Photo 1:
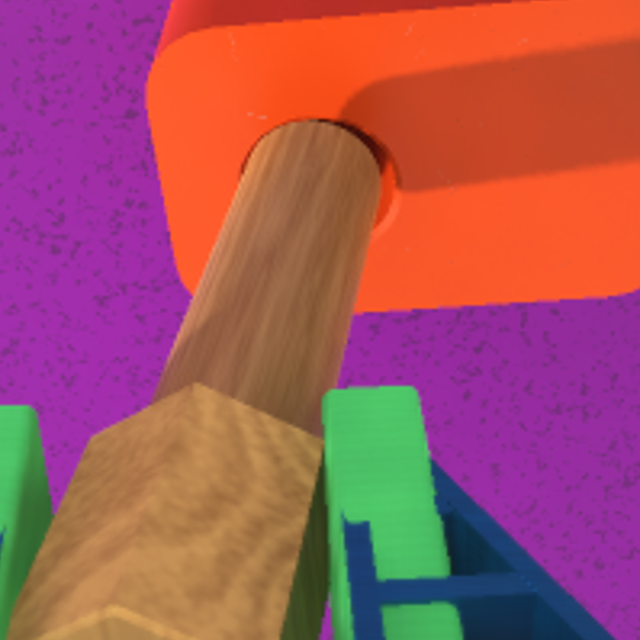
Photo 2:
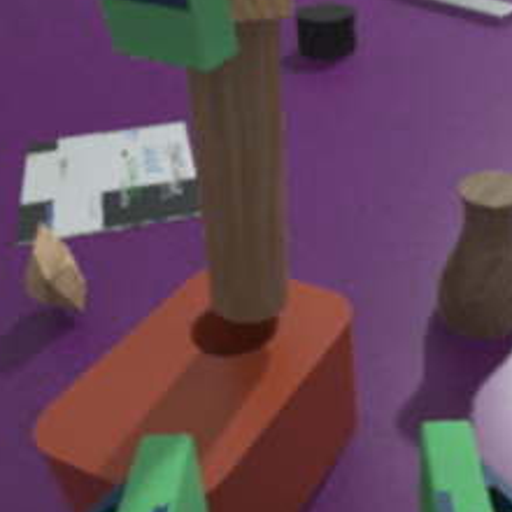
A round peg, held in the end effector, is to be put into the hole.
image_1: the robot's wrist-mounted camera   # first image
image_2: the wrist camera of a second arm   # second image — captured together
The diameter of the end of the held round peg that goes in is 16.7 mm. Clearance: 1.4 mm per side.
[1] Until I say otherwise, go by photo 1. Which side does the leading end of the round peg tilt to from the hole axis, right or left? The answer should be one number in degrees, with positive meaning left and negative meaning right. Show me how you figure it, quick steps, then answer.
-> Leading end at (316, 175)
50 mm back along its center line: (237, 423)
If it were straight, that would be at (298, 430)
The difference has a component of 61.6 px left
At about 10.59 px/mm, that's 61.6 / 10.59 = 5.8 mm
Its tail end leans asin(5.8 / 50) = 7° that way, so its leading end points right
Final answer: -7
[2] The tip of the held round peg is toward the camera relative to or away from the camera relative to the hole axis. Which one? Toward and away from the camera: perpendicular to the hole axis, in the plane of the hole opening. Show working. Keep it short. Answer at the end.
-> Photo 1: leading end at (316, 175), hole at (320, 189)
Photo 2: leading end at (250, 307), hole at (232, 325)
Let g be the gap along the axis, d the offset away from photo 1's camera, and s the offset to the right in photo 1
s ≈ -0.6 mm
In photo 1 it looks -1.8 mm out along the axis: 0.49 g + 0.87 d = -1.8
In photo 2 it looks 3.1 mm out along the axis: 0.78 g + 0.48 d - 0.4 s = 3.1
Solving: g = 7.6 mm, d = -6.3 mm
Final answer: toward
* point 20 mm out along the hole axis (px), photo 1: (314, 272)
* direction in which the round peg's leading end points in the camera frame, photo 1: [0.15, -0.54, 0.83]
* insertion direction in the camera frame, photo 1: [0.04, -0.55, 0.83]
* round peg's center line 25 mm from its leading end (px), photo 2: (243, 199)
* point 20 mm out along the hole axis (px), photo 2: (217, 251)
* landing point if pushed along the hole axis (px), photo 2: (255, 333)
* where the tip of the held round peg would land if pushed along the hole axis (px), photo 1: (318, 147)
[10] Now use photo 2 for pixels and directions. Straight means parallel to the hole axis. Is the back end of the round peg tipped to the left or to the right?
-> right
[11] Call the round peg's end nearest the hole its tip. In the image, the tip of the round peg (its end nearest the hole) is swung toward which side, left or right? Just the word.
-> left
